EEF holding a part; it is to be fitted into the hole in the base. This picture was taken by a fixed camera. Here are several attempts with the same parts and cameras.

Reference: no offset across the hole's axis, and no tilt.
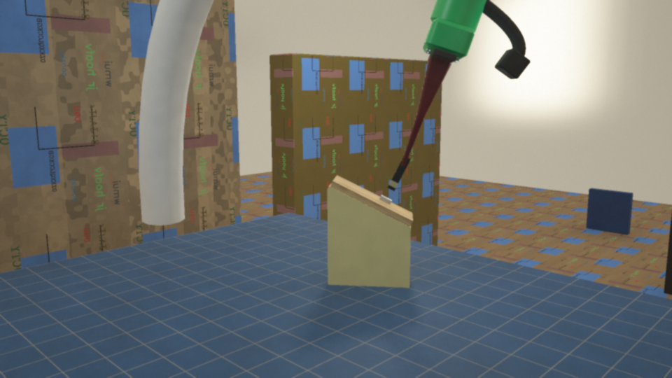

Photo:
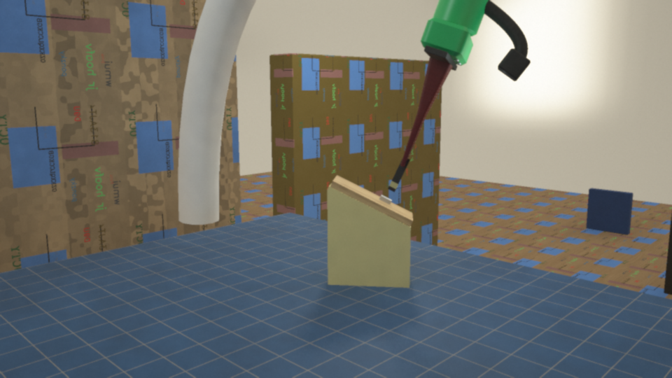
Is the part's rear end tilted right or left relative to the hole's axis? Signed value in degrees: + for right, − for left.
-2

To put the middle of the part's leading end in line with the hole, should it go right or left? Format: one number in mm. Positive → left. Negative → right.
0.9
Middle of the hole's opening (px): (386, 197)
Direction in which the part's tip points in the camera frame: [-0.41, 0.89, 0.17]
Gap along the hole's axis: 9.8 mm

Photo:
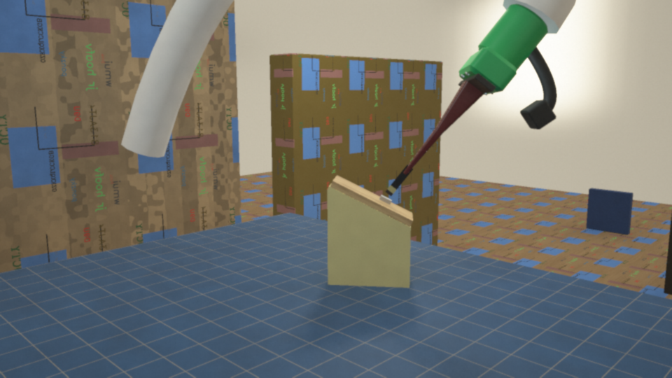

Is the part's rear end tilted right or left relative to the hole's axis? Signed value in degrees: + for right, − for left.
11
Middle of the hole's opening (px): (386, 197)
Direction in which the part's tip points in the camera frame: [-0.59, 0.76, 0.27]
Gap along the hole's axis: 3.1 mm

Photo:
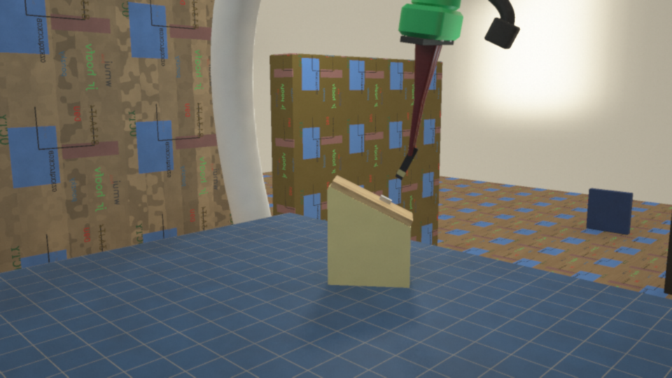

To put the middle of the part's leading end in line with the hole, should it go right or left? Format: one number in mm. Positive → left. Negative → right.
1.8
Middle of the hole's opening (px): (386, 197)
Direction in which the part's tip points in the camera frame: [-0.40, 0.83, 0.39]
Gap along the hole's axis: 25.7 mm

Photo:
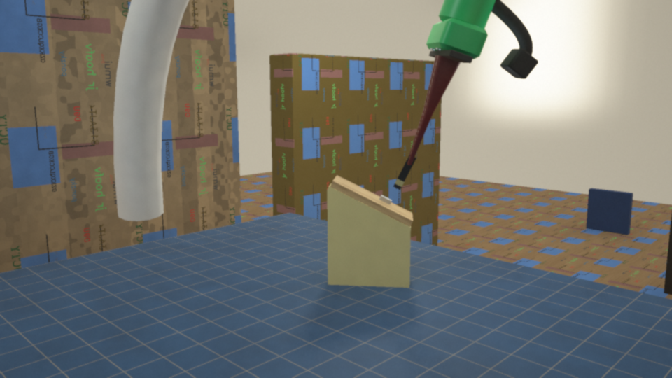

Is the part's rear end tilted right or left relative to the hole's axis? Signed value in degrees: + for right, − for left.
0

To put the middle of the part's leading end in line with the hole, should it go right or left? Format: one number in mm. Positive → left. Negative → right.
5.1
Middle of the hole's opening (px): (386, 197)
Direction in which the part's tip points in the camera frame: [-0.42, 0.87, 0.25]
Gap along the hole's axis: 15.0 mm

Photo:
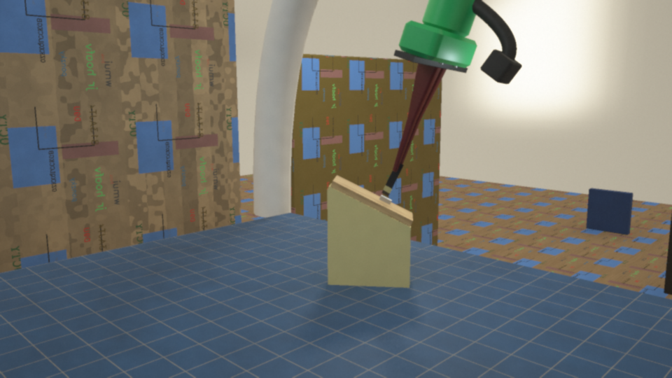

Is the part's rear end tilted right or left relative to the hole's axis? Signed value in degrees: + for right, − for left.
-1

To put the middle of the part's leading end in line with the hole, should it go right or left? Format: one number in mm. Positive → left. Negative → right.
-3.2
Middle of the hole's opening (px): (386, 197)
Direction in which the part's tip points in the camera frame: [-0.38, 0.85, 0.36]
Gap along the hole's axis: 3.1 mm

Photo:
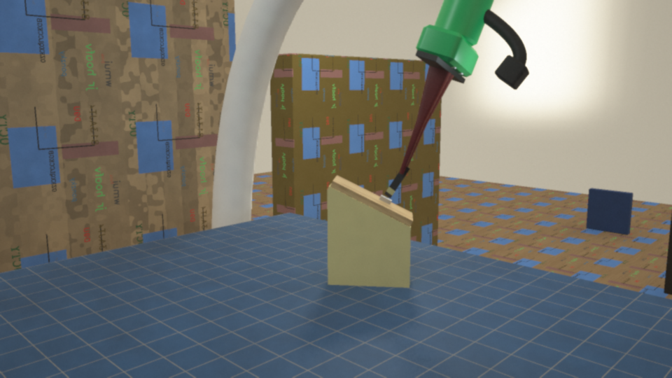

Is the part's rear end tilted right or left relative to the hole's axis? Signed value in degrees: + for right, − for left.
6
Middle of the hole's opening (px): (386, 197)
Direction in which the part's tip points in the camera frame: [-0.52, 0.82, 0.25]
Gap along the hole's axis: 1.9 mm

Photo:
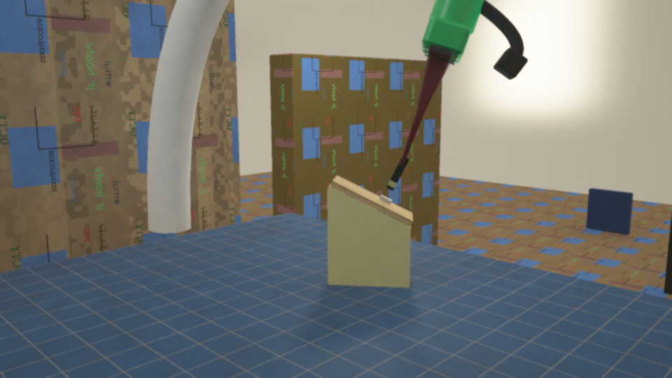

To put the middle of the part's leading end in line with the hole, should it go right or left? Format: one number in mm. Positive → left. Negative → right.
-1.3
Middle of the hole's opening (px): (386, 197)
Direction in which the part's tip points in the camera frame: [-0.43, 0.87, 0.25]
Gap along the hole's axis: 10.0 mm
